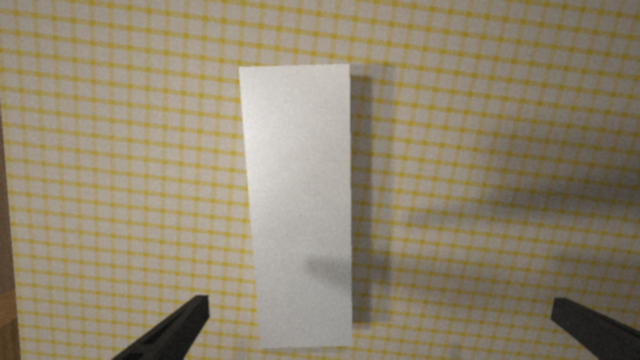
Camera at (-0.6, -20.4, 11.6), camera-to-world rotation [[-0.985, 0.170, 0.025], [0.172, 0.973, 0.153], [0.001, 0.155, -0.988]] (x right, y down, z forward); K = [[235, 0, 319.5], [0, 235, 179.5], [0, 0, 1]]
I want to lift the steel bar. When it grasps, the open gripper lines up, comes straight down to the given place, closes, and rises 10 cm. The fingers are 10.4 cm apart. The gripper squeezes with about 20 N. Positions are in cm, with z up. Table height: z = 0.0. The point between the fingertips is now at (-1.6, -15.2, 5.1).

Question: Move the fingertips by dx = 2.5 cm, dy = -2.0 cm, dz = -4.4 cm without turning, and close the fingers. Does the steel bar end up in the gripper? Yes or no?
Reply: Yes
